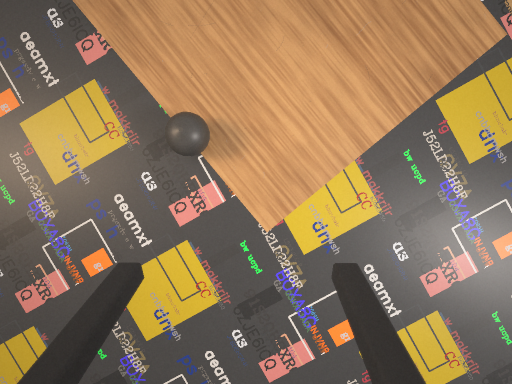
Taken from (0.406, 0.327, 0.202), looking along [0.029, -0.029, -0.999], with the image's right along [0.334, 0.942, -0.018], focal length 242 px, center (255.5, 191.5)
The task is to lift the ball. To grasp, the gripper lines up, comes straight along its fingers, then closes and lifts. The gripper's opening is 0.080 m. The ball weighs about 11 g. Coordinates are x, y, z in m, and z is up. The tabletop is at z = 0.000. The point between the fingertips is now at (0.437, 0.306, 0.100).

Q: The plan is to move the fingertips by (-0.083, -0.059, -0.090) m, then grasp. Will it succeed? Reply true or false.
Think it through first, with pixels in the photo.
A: Open fingertips: (92, 155) and (192, 155)
Their height above the table: 0.010 m
Way in: a finger hits the ball at (189, 153).
Answer: false

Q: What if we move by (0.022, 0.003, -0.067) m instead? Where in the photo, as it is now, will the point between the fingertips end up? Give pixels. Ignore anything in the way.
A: (260, 263)

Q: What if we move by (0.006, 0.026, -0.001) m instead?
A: (300, 262)
